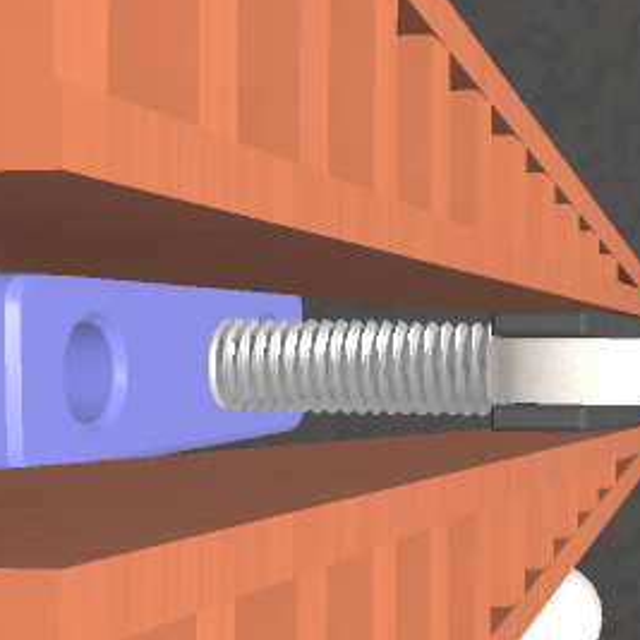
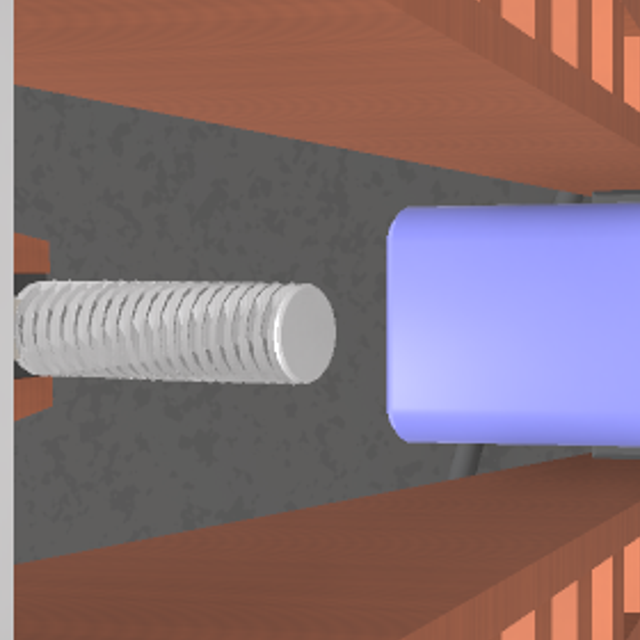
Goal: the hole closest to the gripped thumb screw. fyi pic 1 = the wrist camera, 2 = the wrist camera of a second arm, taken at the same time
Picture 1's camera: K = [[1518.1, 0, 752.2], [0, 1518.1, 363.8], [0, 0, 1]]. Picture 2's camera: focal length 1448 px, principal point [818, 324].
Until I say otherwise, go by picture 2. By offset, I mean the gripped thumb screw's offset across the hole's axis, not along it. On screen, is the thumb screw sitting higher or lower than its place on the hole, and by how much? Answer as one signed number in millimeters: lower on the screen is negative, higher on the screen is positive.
-0.9 mm

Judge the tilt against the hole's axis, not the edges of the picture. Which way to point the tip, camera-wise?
Away from the camera.

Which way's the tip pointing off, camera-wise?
Toward the camera.

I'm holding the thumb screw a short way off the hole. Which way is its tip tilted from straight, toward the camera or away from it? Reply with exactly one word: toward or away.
toward

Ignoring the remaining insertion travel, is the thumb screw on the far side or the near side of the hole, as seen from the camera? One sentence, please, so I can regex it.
It is on the near side.

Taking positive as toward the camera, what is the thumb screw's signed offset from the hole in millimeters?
+1.5 mm
